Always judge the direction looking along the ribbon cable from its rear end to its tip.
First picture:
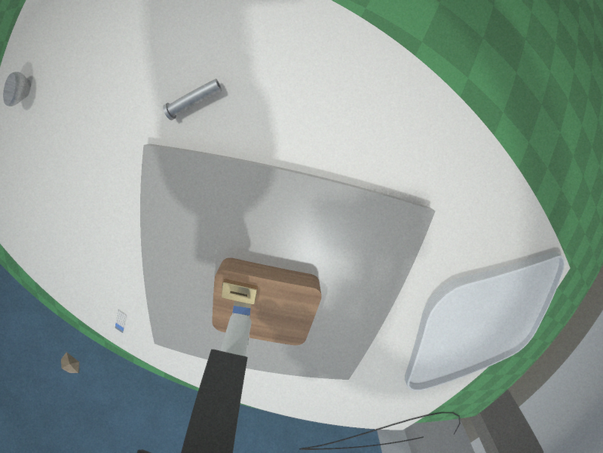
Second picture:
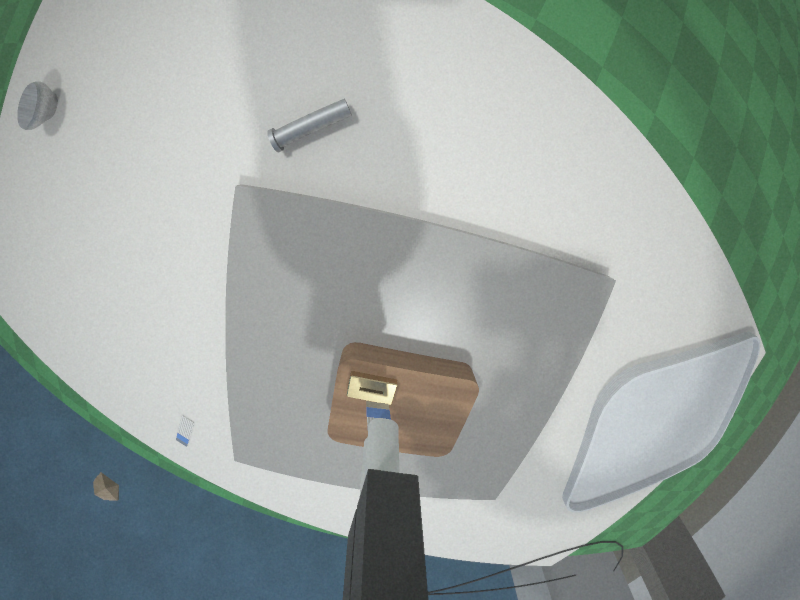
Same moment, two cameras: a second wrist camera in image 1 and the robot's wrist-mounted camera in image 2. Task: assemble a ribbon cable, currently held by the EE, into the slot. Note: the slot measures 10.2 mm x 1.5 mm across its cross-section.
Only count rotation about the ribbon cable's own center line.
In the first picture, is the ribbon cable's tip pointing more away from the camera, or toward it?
away
